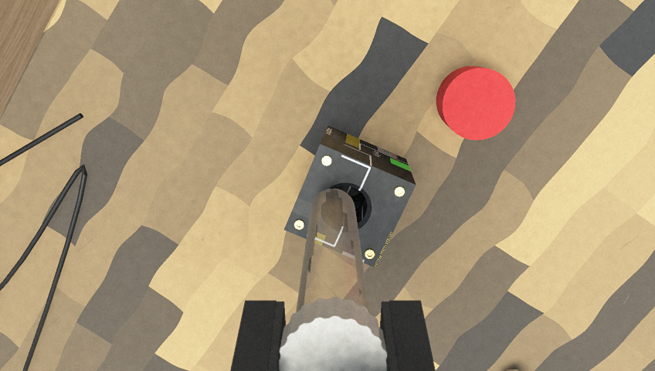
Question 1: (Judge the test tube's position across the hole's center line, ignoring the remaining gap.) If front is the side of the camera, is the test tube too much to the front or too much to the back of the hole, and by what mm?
Too much to the front, 2.5 mm.
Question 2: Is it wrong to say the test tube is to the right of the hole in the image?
Yes
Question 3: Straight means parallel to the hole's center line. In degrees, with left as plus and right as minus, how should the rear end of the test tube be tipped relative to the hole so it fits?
+3°
